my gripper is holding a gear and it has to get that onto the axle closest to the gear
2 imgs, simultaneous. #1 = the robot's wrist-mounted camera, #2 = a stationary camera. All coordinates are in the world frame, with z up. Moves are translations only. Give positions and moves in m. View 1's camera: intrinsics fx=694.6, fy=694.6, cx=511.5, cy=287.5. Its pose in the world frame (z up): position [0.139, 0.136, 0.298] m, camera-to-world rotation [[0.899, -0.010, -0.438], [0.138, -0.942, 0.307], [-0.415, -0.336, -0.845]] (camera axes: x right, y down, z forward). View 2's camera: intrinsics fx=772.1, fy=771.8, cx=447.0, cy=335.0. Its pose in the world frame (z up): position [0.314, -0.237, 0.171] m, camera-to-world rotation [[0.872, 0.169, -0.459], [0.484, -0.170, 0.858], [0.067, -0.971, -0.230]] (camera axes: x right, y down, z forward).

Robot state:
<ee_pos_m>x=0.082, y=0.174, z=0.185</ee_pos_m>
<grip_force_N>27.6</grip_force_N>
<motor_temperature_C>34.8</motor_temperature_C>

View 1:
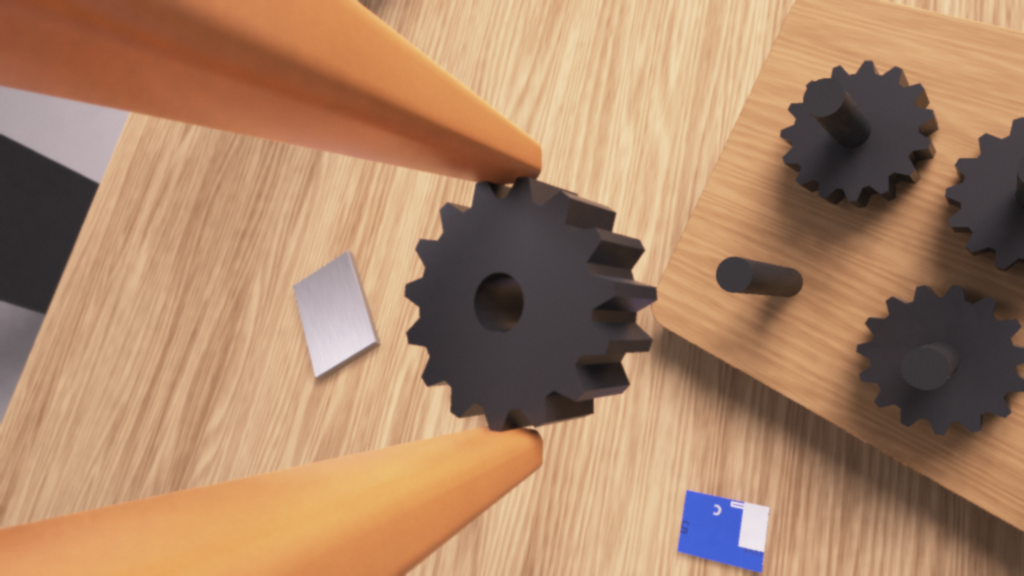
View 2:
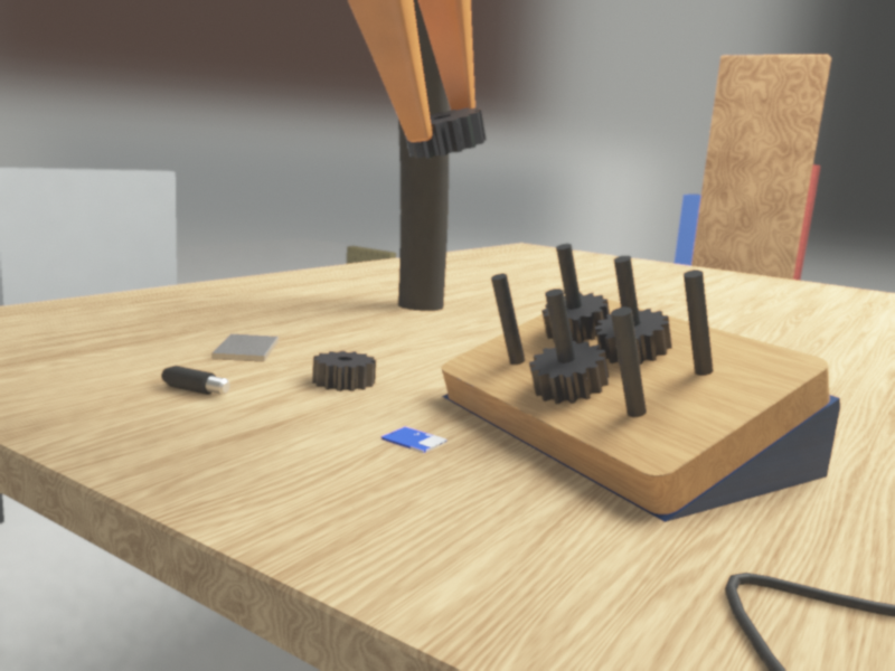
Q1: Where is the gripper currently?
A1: x=0.082, y=0.174, z=0.185
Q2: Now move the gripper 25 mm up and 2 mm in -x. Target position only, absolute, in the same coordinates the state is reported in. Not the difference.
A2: x=0.080, y=0.174, z=0.210
